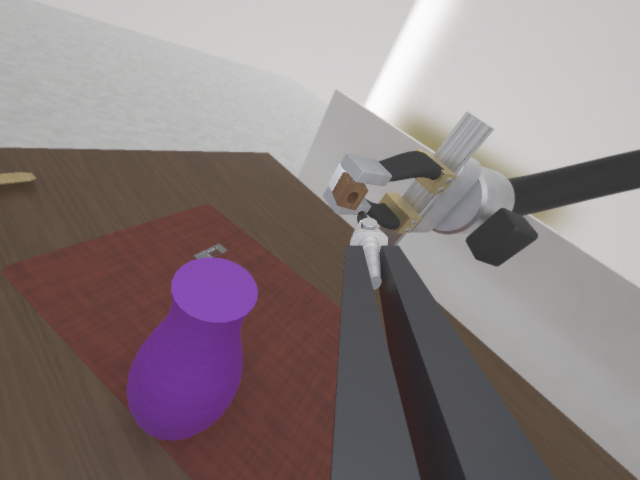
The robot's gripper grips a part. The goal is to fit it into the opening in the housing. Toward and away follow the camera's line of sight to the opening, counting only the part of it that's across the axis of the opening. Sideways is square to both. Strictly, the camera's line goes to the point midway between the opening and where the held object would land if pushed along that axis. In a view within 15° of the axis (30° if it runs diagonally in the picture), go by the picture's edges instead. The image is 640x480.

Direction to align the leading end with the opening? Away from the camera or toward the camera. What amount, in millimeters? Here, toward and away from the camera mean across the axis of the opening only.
Away, 3 mm
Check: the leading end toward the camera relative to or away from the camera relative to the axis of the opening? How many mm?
Toward, 3 mm
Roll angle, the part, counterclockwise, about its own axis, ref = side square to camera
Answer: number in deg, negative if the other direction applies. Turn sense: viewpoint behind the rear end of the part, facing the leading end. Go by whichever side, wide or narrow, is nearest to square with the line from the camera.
-16
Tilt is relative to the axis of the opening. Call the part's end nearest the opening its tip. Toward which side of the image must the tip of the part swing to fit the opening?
Left
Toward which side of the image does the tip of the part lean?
Right
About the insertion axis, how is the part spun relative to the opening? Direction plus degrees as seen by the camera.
CCW 23°
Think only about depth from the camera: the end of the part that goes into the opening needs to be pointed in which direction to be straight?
Toward the camera
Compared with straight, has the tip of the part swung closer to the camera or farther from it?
farther
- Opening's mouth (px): (352,197)
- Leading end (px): (361,216)
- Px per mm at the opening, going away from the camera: 1.3
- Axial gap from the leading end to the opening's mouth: 20 mm
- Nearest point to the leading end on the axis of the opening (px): (362,219)
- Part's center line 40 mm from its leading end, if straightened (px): (388,273)
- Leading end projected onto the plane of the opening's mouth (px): (351,194)
